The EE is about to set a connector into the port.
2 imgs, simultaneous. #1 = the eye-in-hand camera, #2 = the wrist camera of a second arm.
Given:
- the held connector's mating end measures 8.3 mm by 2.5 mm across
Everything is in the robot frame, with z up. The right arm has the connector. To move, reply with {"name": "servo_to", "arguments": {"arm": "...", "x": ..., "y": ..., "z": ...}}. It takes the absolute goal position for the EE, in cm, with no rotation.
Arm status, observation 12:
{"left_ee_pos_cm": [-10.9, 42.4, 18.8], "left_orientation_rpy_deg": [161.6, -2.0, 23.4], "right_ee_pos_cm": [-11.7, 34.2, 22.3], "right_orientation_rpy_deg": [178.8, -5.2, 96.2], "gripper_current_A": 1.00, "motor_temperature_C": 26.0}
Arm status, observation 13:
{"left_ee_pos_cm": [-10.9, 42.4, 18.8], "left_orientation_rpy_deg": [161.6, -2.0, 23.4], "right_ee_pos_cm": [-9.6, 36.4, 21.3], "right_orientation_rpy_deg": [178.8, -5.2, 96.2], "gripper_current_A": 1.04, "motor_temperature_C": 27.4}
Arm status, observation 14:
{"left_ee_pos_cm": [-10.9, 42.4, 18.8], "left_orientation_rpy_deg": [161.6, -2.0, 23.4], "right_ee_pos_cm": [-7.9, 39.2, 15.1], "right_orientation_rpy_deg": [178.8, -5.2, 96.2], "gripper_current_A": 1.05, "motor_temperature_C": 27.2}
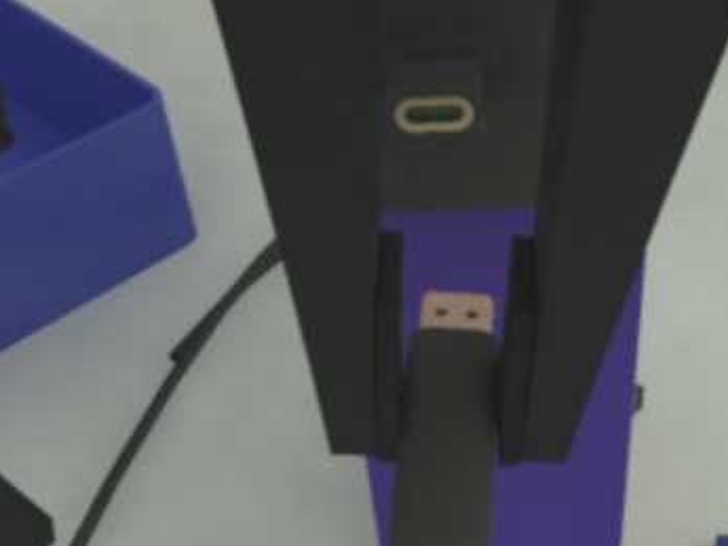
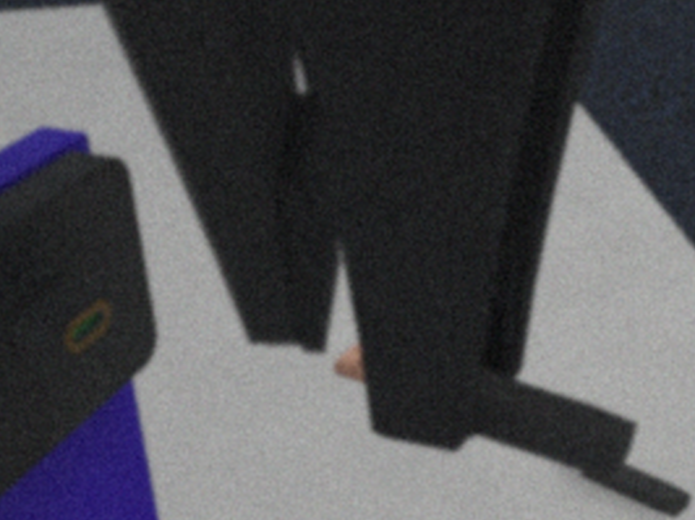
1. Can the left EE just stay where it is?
{"name": "servo_to", "arguments": {"arm": "left", "x": -10.9, "y": 42.4, "z": 18.8}}
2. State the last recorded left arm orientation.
[161.6, -2.0, 23.4]
